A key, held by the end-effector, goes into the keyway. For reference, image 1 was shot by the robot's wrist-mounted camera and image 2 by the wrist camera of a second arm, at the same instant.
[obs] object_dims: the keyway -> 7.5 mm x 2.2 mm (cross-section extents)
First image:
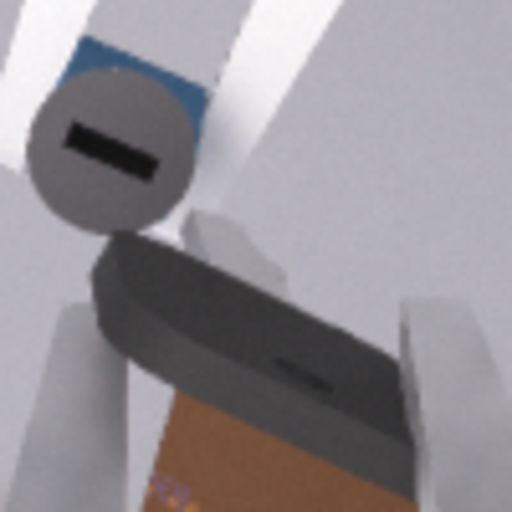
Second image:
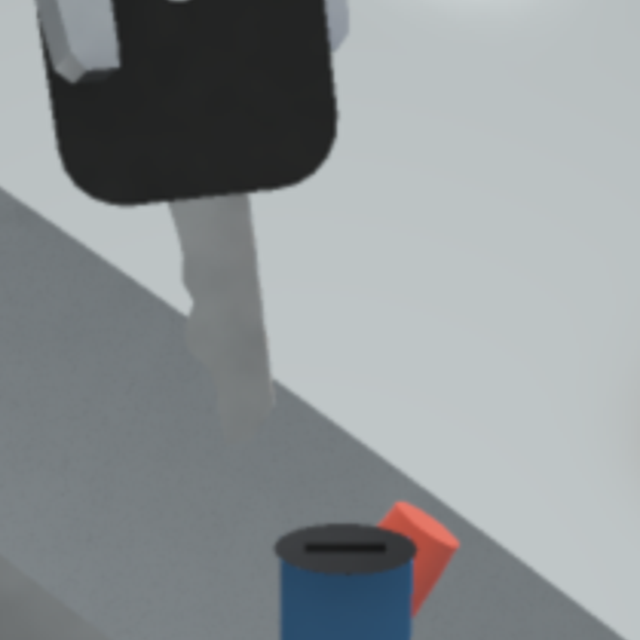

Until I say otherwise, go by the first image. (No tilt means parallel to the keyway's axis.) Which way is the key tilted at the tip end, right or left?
Left

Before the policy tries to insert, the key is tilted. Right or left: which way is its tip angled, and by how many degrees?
Left, 7 degrees

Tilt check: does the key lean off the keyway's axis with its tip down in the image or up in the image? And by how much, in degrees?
up, 1°

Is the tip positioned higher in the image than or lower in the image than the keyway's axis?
lower

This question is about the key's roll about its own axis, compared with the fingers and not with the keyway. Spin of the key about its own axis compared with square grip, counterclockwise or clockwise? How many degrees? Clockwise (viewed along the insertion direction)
clockwise, 28°
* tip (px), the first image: (224, 232)
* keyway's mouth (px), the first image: (111, 152)
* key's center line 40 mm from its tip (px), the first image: (289, 390)
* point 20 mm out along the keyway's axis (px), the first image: (94, 204)
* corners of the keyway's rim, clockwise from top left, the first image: (72, 119), (161, 159), (150, 184), (61, 145)
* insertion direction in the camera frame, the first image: [0.01, -0.25, 0.97]
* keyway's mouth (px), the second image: (345, 548)
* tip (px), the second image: (238, 439)
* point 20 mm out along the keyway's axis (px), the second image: (348, 336)
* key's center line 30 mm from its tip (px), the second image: (194, 108)
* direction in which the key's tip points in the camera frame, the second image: [0.11, 0.87, 0.48]
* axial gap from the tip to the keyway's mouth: 10.5 mm
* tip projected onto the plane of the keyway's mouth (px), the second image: (239, 548)
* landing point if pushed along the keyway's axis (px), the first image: (227, 203)
